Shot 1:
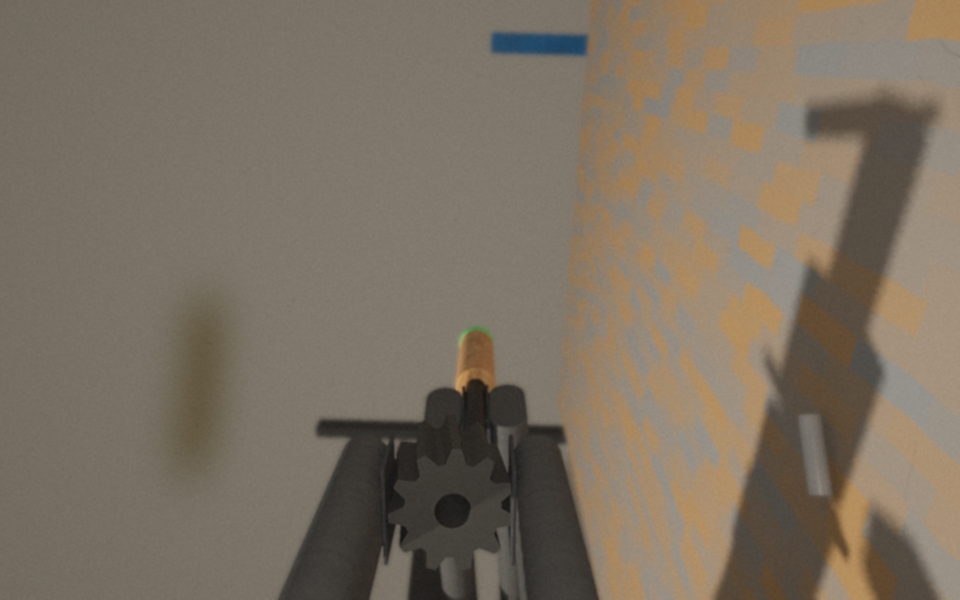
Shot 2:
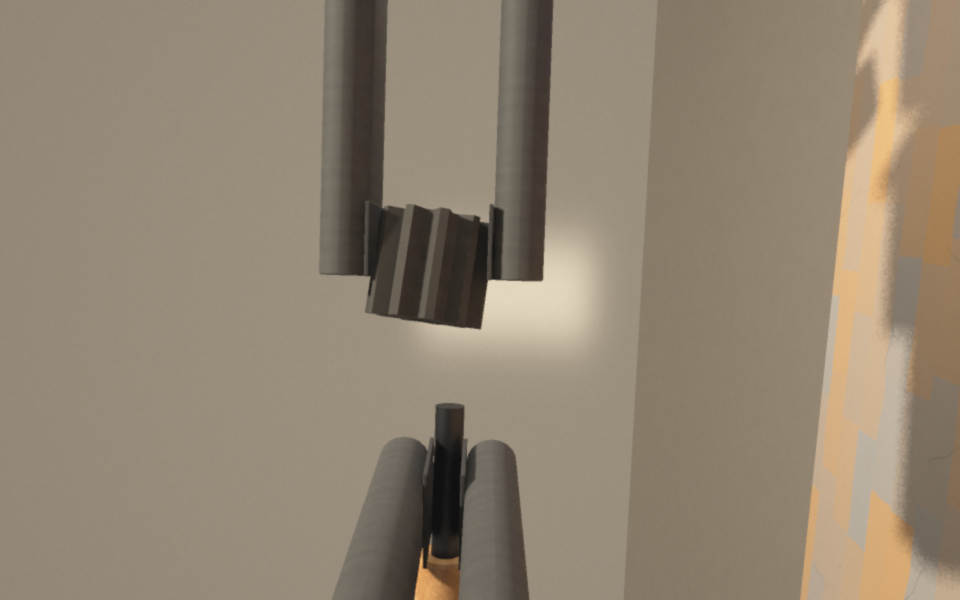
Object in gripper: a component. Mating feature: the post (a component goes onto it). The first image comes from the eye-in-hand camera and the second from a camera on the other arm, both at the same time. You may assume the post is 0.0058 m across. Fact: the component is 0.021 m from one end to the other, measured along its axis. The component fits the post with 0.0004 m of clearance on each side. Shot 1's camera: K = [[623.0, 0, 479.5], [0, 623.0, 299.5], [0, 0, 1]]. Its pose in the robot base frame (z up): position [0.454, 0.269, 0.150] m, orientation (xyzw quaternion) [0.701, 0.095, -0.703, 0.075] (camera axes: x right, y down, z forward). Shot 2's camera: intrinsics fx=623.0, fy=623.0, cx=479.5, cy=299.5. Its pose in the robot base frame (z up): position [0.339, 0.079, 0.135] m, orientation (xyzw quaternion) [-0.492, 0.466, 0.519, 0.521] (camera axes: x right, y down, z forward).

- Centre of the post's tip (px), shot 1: [475, 433]
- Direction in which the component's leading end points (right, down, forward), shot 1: [-0.10, -0.12, 0.99]
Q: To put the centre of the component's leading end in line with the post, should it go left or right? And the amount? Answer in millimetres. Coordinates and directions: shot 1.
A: Right, 5.9 mm
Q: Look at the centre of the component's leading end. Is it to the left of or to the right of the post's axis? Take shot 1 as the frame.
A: Left
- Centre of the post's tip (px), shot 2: [450, 405]
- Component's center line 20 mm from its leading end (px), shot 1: [452, 509]
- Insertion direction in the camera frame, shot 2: [-0.03, 1.00, 0.02]
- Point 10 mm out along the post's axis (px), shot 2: [451, 355]
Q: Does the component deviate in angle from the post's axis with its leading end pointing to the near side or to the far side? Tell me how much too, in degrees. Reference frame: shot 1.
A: Far side, 7 degrees
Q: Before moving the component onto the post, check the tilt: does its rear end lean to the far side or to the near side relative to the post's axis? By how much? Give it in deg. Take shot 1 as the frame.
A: Near side, 7 degrees
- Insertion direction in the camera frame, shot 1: [0.00, -0.24, 0.97]
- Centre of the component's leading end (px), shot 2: [423, 320]
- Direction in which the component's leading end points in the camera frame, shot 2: [-0.14, 0.99, -0.09]
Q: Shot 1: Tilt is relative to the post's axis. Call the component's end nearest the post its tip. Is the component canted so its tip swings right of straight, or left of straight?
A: Left
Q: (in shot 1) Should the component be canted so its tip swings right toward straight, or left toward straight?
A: Right
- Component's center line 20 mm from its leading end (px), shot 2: [438, 223]
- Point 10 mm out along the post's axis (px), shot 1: [474, 453]
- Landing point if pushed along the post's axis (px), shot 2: [421, 404]
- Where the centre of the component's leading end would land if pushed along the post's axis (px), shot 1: [450, 432]
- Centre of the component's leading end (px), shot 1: [447, 467]
